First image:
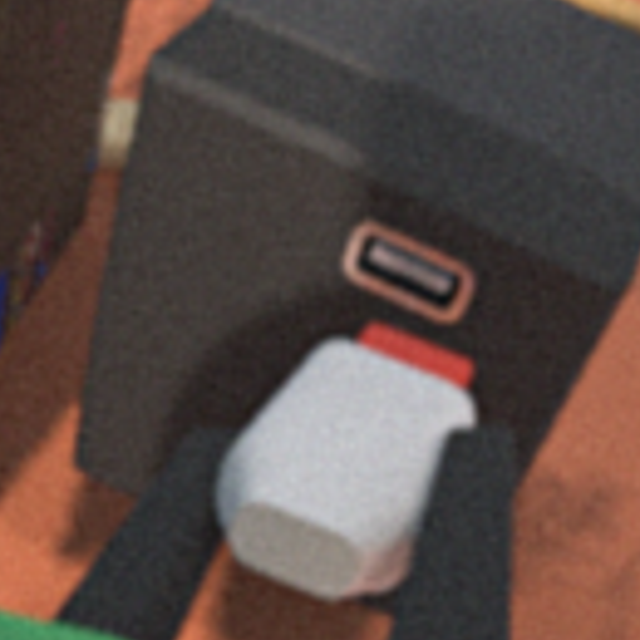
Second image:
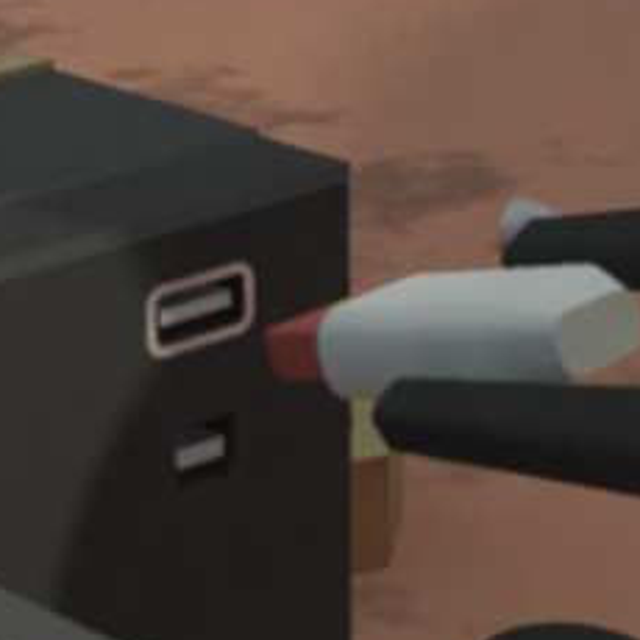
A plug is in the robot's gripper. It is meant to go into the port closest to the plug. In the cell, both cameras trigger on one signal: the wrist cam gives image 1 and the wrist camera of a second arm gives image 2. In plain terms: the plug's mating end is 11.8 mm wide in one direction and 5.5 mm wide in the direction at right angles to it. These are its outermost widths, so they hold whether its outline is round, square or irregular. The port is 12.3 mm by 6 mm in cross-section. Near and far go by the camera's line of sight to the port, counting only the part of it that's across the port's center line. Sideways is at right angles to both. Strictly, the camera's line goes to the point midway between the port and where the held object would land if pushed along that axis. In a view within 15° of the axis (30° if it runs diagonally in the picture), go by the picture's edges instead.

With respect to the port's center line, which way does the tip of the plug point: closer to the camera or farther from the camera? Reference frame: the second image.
Farther
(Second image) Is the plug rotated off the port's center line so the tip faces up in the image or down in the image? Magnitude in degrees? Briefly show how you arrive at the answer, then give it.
Tip at (312, 339)
30 mm back along its center line: (511, 334)
If it were straight, that would be at (523, 422)
The difference has a component of 76.8 px up in the image
At about 10.7 px/mm, that's 76.8 / 10.7 = 7.2 mm
Its back end leans asin(7.2 / 30) = 14° that way, so its tip points down in the image
Final answer: 14° down
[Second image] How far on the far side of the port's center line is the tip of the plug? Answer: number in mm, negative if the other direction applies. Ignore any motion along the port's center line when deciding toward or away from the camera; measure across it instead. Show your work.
The second image: tip at (312, 339), port at (200, 309)
The first image: tip at (414, 364), port at (408, 273)
Let g be the gap along the axis, d the offset away from the second image's camera, and s the offset downward in the second image
s ≈ -1.5 mm
In the second image it looks 11.9 mm out along the axis: 0.67 g + 0.74 d = 11.9
In the first image it looks 5.6 mm across the axis (right is positive): 0.92 d - 0.39 s = 5.6
Solving: g = 11.7 mm, d = 5.5 mm
Final answer: +5.5
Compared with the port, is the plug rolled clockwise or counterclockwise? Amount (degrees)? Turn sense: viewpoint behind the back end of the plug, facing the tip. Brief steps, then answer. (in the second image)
Across its tip, its midline runs from (305, 314) to (318, 363)
Matched to the port, that would run from (307, 313) to (317, 364)
So it's rolled about 4° counterclockwise
Final answer: 4° counterclockwise
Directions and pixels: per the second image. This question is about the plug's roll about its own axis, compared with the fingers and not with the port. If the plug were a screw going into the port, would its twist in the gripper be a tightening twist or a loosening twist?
It would be a tightening twist of 23 degrees.
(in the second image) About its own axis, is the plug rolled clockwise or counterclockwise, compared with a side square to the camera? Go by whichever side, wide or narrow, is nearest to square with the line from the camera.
Counterclockwise
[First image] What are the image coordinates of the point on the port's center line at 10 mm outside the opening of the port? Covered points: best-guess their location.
(377, 323)
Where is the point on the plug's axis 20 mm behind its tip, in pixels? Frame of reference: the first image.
(364, 440)
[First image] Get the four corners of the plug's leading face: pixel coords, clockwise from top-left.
(371, 320), (475, 363), (458, 407), (355, 365)
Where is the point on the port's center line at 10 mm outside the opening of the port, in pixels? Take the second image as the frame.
(261, 334)
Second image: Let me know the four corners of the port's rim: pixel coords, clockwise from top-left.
(153, 297), (244, 269), (245, 322), (155, 350)
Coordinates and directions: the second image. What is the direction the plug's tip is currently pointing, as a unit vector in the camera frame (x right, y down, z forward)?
[-0.46, -0.01, 0.89]
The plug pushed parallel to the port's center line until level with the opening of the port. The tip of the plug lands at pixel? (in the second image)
(240, 310)
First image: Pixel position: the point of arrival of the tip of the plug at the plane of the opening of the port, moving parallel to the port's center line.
(447, 303)
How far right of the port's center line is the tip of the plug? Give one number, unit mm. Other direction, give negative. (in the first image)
+5.6
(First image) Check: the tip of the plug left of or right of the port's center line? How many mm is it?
5.6 mm right
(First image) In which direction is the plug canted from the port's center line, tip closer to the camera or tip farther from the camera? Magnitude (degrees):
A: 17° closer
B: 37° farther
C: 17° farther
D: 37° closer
C
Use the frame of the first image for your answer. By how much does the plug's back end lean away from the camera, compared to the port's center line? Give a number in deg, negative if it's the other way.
-17
